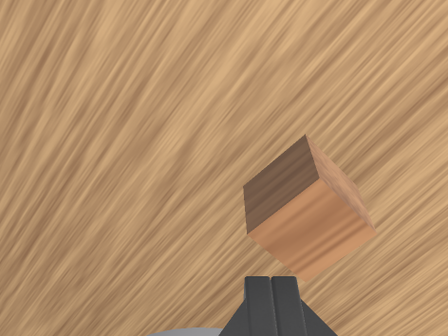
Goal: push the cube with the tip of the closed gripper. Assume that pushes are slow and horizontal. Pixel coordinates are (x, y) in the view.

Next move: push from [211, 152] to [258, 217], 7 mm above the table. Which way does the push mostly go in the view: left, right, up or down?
down

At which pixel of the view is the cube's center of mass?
[305, 208]

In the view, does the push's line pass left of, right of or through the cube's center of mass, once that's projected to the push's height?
Left of it

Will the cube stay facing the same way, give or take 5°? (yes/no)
no
